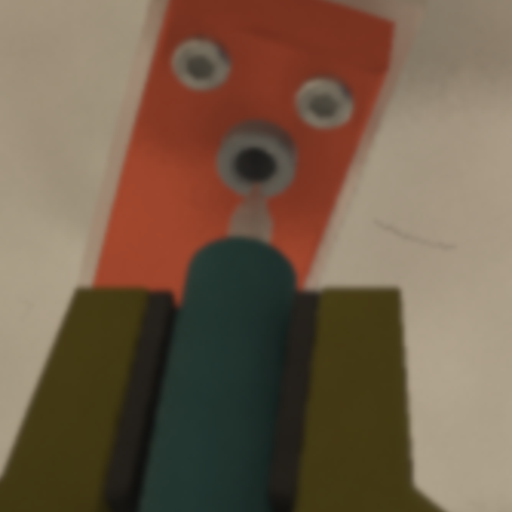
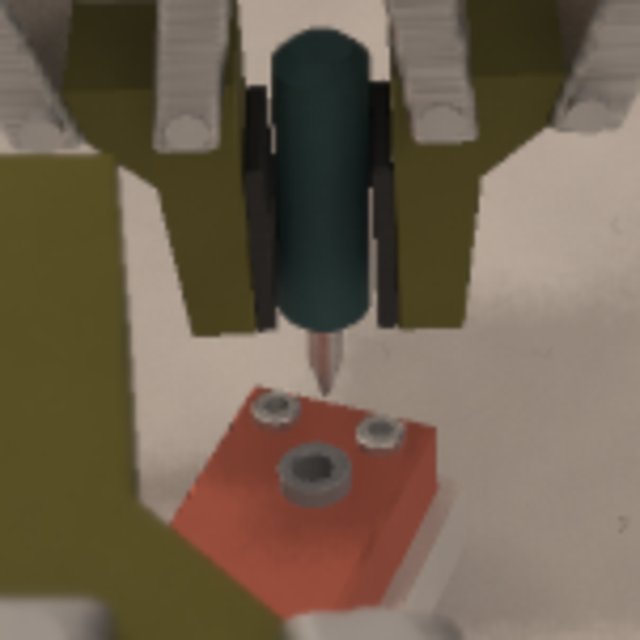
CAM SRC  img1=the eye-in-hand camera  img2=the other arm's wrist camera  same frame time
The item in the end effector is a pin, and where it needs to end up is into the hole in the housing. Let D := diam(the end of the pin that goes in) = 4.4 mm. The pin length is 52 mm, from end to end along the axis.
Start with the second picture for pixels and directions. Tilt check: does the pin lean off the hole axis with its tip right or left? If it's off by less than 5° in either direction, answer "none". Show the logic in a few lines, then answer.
Tip at (325, 396)
50 mm back along its center line: (320, 57)
If it were straight, that would be at (305, 46)
The difference has a component of 14.5 px right
At about 9.19 px/mm, that's 14.5 / 9.19 = 1.6 mm
Its back end leans asin(1.6 / 50) = 2° that way, so its tip points left
Answer: none
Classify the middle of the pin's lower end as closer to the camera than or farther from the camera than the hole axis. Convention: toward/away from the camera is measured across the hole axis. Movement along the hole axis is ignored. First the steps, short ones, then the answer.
The second picture: tip at (325, 396), hole at (314, 464)
The first picture: tip at (257, 185), hole at (254, 167)
Let g be the gap along the axis, d the offset away from the second picture's camera, and s the offset to the right in the second picture
s ≈ 1.9 mm
In the second picture it looks 8.2 mm out along the axis: 0.74 g + 0.68 d = 8.2
In the first picture it looks 1.8 mm out along the axis: 0.57 g - 0.77 d - 0.28 s = 1.8
Solving: g = 8.3 mm, d = 3.1 mm
Answer: farther
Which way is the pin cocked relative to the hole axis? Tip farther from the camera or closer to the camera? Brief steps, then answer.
Tip at (325, 396)
50 mm back along its center line: (320, 57)
If it were straight, that would be at (305, 46)
The difference has a component of 10.9 px closer to the camera
At about 5.0 px/mm, that's 10.9 / 5.0 = 2.2 mm
Its back end leans asin(2.2 / 50) = 3° that way, so its tip points farther from the camera
Answer: farther
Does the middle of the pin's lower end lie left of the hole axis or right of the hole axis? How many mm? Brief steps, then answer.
Tip at (325, 396), hole at (314, 464)
Gap along the axis ≈ 8.2 mm
Pushed straight in, it lands at (328, 446)
Its miss has a component of 15.2 px right
Scale that way ≈ 8.13 px/mm
Offset = 15.2 / 8.13 = 1.9 mm
Answer: right, 1.9 mm
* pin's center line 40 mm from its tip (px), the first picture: (212, 473)
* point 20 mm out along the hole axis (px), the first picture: (227, 278)
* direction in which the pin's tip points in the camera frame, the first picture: [-0.03, -0.67, 0.74]
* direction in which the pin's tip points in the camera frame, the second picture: [0.02, 0.78, 0.62]
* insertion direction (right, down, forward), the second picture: [0.05, 0.81, 0.59]
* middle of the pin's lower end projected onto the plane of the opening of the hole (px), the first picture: (267, 143)
